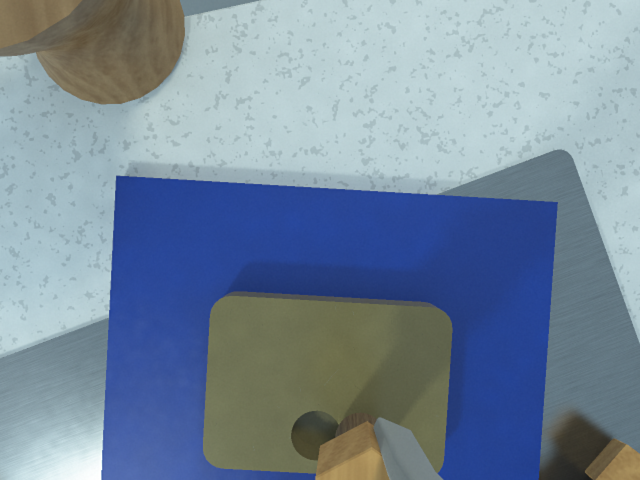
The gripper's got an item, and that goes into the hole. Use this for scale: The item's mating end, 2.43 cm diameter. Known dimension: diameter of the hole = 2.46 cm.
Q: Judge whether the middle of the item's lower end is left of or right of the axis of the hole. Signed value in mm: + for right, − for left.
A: 21
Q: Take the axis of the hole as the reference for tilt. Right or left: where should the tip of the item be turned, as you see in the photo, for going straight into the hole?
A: left
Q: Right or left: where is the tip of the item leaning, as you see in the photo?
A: right
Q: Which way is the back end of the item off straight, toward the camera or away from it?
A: Toward the camera, by 9°.
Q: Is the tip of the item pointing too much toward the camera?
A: No
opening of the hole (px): [316, 435]
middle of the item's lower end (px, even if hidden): [360, 437]
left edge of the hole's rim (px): [291, 438]
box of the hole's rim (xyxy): [291, 410, 341, 460]
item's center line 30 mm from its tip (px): [364, 467]
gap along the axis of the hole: 4 mm
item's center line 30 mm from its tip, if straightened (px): [369, 479]
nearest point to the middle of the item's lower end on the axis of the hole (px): [316, 440]
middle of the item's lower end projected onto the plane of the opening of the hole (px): [359, 433]
